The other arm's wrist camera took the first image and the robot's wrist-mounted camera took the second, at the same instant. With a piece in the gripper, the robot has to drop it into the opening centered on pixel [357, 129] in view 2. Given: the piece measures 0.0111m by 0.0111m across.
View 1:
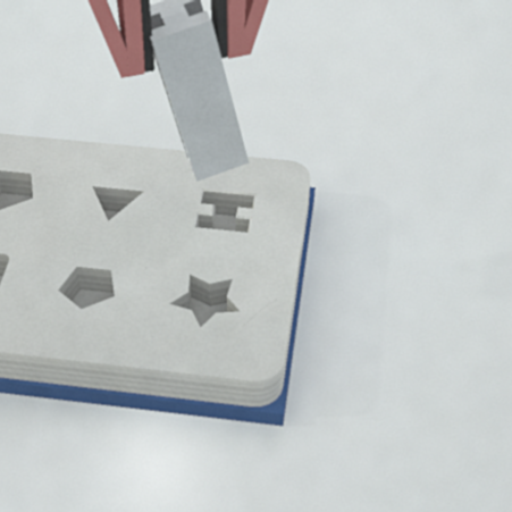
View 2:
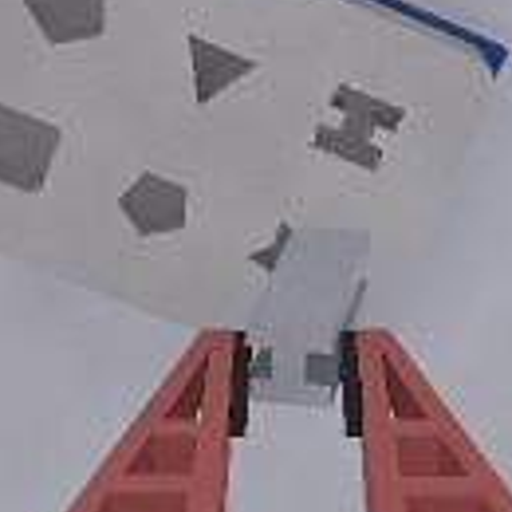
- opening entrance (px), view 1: (225, 210)
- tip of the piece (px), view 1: (215, 155)
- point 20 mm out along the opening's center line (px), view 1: (224, 143)
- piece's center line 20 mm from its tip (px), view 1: (192, 76)
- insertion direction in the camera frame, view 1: [0.01, 0.63, 0.77]
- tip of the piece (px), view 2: (332, 262)
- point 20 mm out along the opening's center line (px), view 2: (363, 176)
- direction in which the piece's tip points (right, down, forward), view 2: [0.21, -0.34, 0.92]
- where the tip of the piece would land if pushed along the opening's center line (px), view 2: (328, 189)
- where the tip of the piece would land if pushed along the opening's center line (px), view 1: (217, 248)

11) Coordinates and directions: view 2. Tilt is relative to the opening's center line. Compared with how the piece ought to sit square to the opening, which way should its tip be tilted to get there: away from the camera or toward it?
Toward it

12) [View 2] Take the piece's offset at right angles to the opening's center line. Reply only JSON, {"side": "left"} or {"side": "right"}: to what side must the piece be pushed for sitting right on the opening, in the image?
{"side": "right"}

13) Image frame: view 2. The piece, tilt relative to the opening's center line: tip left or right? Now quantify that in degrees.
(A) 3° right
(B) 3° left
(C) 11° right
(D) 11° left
C

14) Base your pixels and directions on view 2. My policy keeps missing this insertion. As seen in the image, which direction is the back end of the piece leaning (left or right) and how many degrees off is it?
Left, 11 degrees

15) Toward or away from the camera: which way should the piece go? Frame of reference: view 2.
Toward the camera

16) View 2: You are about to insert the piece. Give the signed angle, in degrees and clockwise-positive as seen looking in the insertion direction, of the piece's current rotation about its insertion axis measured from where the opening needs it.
-24°

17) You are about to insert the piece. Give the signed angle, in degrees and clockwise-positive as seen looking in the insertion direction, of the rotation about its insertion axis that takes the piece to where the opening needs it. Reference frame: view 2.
+24°

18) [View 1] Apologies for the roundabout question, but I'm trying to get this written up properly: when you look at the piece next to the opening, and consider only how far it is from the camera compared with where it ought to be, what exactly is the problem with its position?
It's too close to the camera

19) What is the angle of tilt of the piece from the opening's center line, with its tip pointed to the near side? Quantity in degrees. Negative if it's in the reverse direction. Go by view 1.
1
